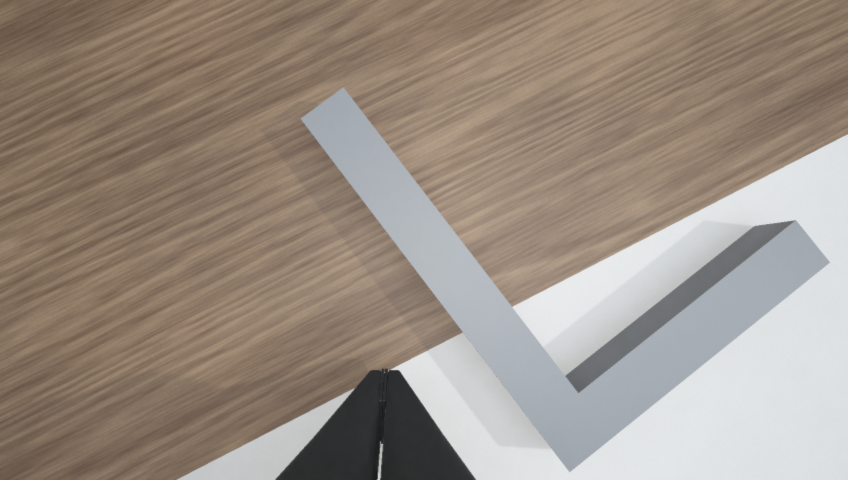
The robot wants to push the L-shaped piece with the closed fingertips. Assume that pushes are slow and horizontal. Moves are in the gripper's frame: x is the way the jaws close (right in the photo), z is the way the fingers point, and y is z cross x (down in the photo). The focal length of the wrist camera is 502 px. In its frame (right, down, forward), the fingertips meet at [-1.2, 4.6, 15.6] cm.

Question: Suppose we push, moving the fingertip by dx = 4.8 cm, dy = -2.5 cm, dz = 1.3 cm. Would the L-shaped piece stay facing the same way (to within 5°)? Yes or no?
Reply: Yes

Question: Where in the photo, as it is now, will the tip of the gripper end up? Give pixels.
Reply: [536, 295]

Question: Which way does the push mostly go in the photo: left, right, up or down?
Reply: right

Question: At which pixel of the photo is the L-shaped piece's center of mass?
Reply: [544, 294]

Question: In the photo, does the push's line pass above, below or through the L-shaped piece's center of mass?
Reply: Through it
